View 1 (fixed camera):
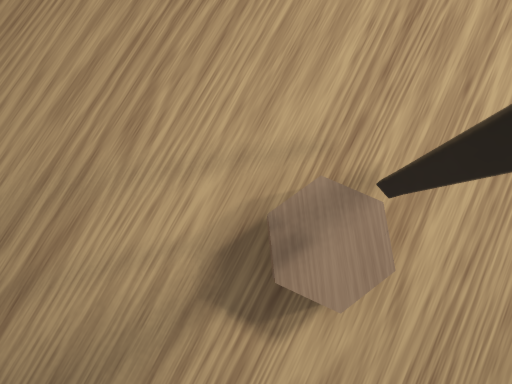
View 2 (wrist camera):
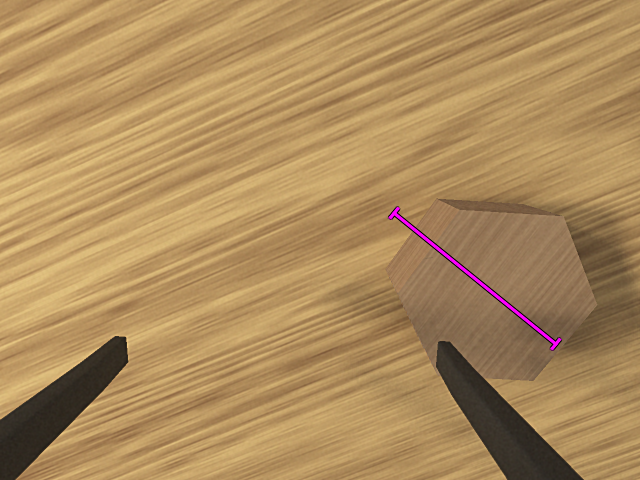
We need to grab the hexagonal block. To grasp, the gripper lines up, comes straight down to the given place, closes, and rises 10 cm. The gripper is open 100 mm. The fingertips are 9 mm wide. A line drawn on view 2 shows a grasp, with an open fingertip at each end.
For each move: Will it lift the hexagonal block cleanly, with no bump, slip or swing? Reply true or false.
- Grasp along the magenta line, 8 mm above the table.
true
